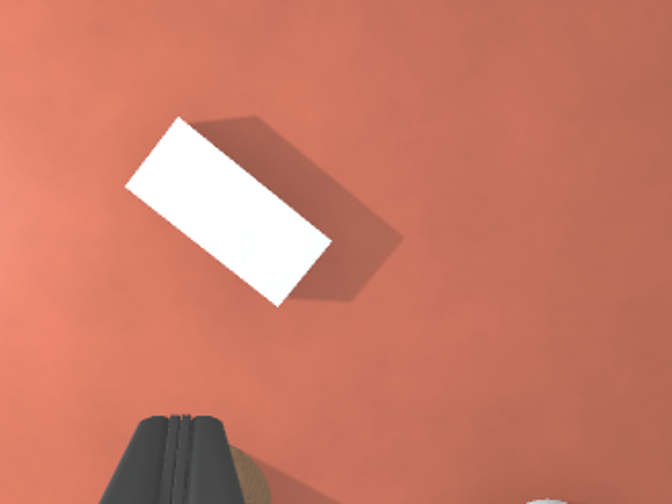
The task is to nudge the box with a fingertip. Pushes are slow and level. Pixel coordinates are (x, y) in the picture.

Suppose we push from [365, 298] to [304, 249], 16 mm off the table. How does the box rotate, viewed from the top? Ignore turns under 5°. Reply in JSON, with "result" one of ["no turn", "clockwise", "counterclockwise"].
{"result": "no turn"}
